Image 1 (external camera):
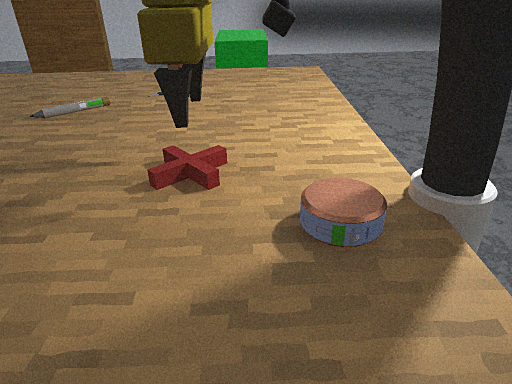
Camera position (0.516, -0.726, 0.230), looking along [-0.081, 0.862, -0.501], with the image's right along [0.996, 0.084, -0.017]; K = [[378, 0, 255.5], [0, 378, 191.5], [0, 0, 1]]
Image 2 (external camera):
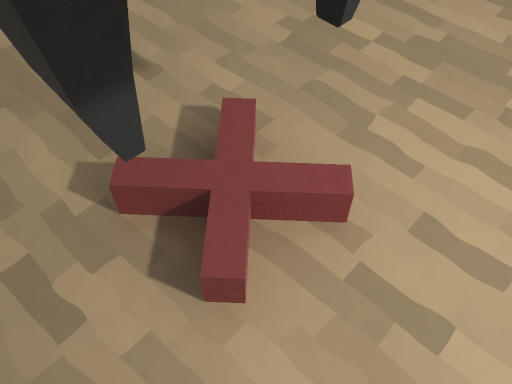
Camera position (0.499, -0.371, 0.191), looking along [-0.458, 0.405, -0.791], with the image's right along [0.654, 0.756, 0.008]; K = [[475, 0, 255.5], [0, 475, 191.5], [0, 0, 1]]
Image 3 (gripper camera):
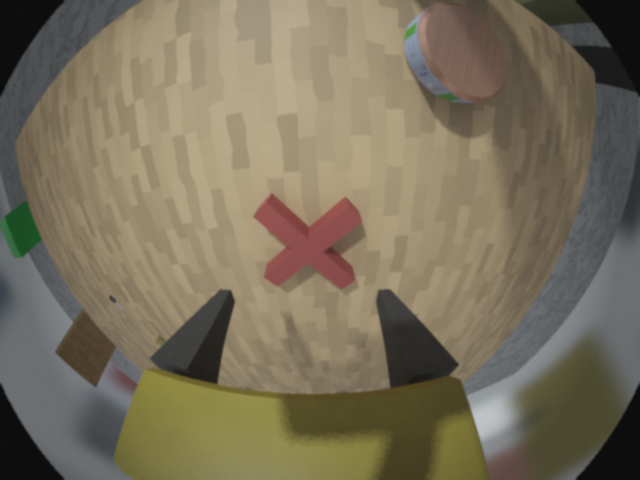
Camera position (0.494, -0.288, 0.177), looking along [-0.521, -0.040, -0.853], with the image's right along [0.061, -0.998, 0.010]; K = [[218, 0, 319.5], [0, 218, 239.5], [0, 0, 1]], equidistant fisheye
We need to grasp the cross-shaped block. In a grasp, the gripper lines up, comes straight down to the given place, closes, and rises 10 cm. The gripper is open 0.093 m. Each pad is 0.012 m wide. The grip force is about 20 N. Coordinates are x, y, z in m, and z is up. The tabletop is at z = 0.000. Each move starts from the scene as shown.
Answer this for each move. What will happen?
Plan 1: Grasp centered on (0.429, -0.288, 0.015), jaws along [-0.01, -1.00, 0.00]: It slips out as the fingers close.
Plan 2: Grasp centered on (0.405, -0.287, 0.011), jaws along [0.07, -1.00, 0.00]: It's held firmly, and lifts cleanly.
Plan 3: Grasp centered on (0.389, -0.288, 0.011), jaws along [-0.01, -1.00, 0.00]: It's held firmly, and lifts cleanly.
